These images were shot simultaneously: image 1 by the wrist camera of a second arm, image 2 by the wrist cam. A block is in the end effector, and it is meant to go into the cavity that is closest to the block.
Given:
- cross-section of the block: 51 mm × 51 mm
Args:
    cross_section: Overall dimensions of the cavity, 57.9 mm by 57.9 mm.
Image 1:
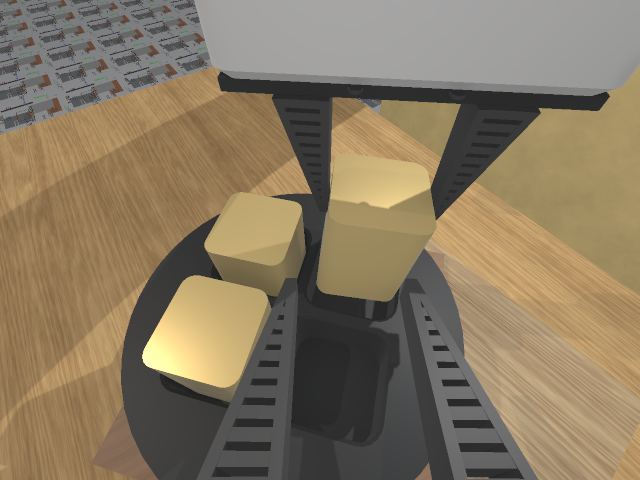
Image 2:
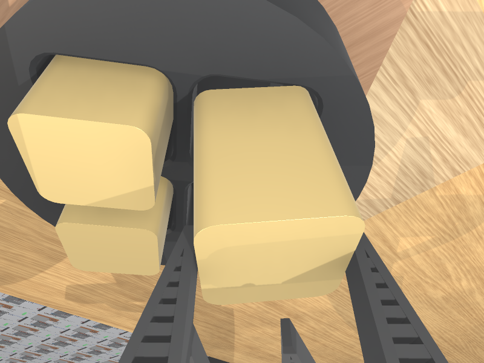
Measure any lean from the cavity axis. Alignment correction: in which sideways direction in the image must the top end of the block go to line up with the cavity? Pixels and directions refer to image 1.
Left

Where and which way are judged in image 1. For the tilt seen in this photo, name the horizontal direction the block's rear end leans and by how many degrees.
Right, 5°

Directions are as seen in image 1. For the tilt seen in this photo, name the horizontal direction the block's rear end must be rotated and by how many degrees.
Left, 5°

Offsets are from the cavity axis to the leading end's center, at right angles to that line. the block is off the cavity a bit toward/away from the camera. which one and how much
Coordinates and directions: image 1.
away, 4 mm

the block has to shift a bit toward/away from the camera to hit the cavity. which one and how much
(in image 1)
toward, 4 mm

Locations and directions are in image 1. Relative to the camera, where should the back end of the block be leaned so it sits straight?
Toward the camera

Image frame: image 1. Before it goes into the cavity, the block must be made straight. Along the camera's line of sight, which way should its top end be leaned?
Toward the camera

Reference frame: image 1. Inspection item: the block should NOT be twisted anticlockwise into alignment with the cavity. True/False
True

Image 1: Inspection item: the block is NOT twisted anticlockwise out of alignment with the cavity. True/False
False

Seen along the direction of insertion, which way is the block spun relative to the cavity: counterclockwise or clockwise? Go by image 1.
It's spun counterclockwise.
